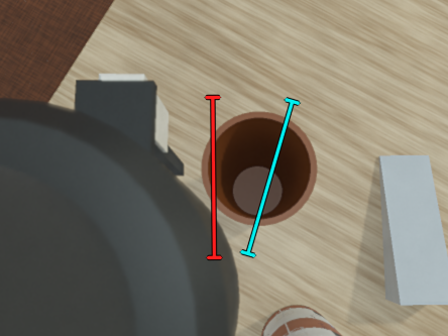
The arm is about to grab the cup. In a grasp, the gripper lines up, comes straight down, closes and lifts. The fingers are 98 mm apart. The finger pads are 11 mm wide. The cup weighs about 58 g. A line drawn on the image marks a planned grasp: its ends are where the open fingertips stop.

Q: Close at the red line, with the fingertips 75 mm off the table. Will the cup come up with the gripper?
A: No.
